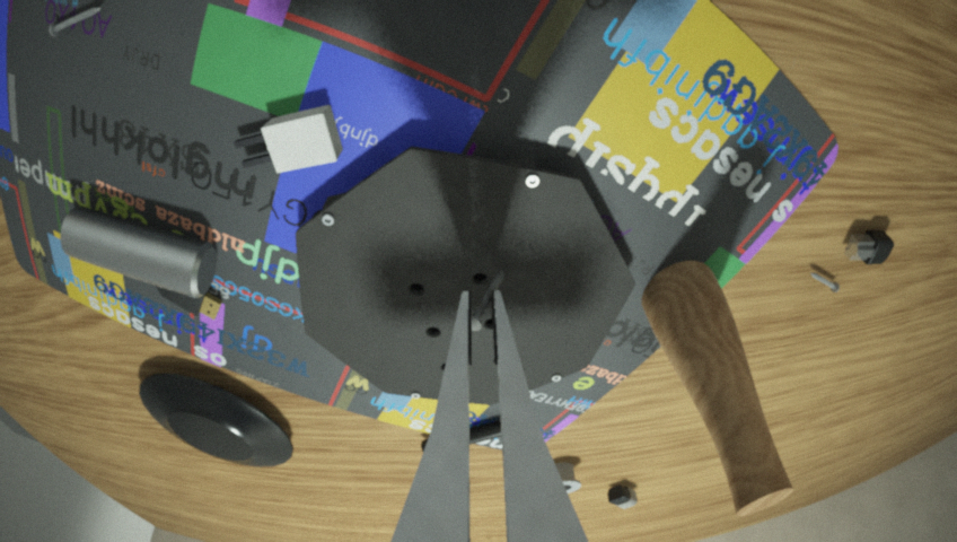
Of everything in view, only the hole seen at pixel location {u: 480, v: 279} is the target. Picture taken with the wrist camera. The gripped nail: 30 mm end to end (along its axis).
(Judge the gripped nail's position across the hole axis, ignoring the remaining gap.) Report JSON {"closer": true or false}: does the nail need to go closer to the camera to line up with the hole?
{"closer": false}
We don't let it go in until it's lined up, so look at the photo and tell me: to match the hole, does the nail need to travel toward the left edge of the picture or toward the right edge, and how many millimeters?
Toward the left edge, 9 mm
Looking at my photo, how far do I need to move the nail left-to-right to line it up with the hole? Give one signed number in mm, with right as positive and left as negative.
-9 mm
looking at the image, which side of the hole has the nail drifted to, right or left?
right
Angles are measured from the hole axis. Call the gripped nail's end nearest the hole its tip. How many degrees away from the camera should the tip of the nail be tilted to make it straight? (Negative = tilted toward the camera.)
-2°
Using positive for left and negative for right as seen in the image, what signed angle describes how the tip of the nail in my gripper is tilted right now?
-23°
